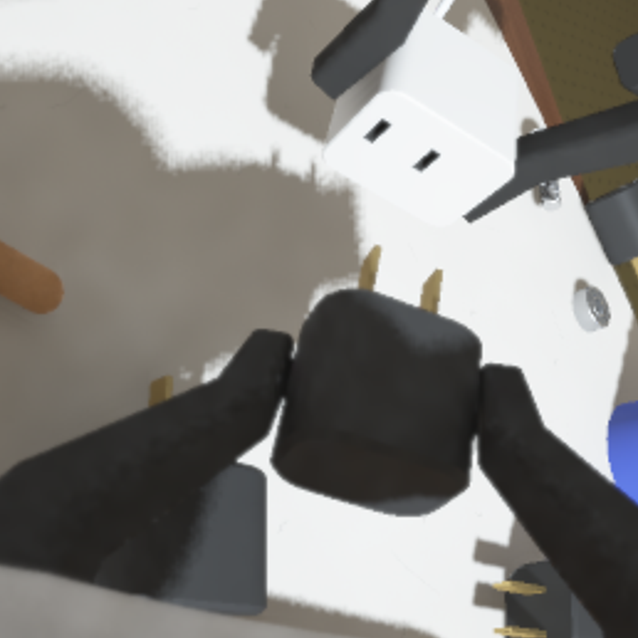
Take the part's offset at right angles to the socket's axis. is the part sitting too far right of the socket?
yes
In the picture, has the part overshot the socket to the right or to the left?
It has overshot to the right.
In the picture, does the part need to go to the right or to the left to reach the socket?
It needs to go to the left.
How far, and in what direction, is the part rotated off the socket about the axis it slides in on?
11 degrees counterclockwise
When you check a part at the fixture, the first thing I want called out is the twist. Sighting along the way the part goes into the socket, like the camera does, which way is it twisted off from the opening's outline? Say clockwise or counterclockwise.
counterclockwise
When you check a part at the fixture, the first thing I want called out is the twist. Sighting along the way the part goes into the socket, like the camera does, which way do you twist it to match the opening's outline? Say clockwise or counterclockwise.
clockwise
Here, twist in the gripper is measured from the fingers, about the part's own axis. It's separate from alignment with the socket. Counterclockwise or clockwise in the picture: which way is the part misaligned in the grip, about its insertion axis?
clockwise
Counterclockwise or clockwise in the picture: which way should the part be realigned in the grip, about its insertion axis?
counterclockwise
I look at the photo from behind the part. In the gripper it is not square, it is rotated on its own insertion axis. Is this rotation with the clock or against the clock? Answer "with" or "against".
with
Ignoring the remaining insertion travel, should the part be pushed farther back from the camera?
No.
